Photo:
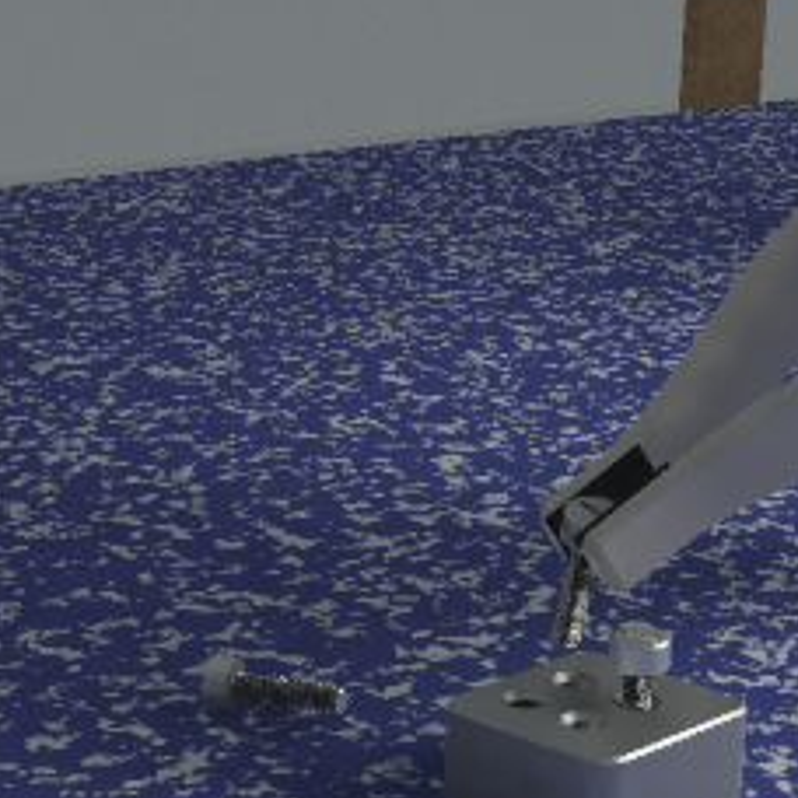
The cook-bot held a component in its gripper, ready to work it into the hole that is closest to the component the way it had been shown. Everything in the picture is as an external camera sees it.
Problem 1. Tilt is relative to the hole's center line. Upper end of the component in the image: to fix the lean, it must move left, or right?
left

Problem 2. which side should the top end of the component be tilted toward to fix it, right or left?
left

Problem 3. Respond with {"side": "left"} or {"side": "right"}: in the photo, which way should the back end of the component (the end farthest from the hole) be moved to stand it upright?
{"side": "left"}

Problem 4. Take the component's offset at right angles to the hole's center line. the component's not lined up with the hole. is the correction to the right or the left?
to the right

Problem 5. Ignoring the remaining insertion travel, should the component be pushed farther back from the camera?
No.

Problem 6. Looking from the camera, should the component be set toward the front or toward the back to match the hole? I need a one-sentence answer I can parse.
It should be set toward the front.

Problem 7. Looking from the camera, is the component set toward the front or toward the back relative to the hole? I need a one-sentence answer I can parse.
It is set toward the back.

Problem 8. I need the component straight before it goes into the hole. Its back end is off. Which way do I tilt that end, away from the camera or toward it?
Away from the camera.

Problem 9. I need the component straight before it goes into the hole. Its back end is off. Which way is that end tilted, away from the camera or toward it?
Toward the camera.

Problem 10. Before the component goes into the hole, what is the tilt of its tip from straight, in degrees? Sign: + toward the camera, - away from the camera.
-15°
